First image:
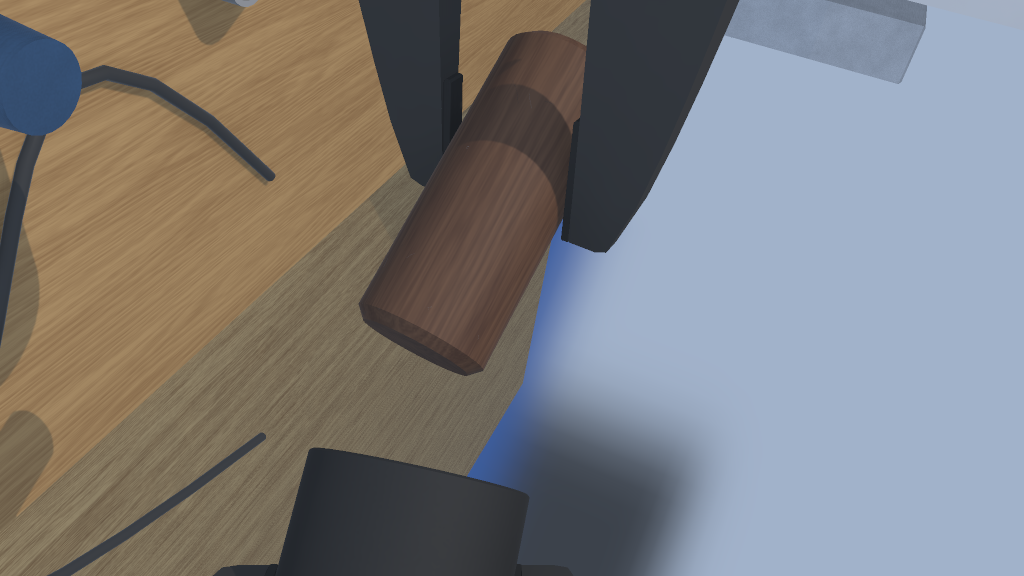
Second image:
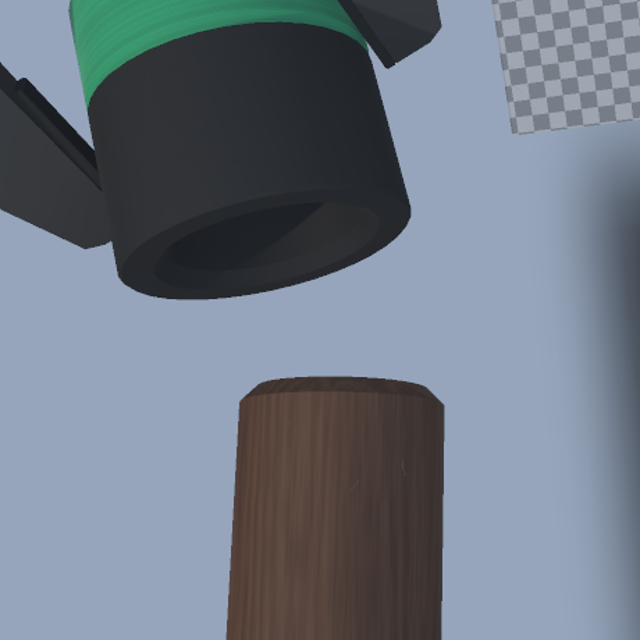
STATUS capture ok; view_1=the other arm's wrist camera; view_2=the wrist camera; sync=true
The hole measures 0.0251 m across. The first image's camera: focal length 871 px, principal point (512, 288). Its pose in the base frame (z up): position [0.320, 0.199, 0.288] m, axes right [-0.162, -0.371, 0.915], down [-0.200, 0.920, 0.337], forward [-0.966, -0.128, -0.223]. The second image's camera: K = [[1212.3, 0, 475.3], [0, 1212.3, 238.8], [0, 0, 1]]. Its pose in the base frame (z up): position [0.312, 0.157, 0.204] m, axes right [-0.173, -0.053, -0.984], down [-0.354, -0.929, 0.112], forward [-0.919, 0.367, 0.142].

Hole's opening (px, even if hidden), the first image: (420, 472)
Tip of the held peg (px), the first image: (415, 347)
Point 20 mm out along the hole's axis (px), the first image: (446, 358)
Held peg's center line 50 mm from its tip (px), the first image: (544, 112)
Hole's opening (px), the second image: (269, 248)
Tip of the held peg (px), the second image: (343, 388)
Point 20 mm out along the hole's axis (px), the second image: (303, 399)
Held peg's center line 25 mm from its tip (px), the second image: (336, 603)
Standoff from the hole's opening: 20.5 mm
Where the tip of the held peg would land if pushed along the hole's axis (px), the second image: (306, 233)
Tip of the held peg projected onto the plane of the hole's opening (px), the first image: (387, 465)
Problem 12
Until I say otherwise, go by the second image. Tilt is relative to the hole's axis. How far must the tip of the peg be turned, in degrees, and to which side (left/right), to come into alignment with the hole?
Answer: 15 degrees, left
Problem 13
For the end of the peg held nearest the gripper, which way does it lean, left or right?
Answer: left
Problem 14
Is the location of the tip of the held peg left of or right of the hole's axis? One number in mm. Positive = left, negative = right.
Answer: -5.0
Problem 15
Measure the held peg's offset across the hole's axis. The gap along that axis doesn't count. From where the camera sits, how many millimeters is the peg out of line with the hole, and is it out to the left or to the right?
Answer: 5.0 mm, to the right
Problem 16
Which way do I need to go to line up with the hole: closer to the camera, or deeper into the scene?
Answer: Deeper into the scene.
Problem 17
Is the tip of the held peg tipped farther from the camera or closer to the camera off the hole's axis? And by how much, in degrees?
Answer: Closer, 4°
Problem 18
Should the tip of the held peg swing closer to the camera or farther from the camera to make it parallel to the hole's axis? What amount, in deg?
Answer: Farther, 4°
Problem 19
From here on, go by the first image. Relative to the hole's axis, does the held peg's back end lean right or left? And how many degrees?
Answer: Right, 15°
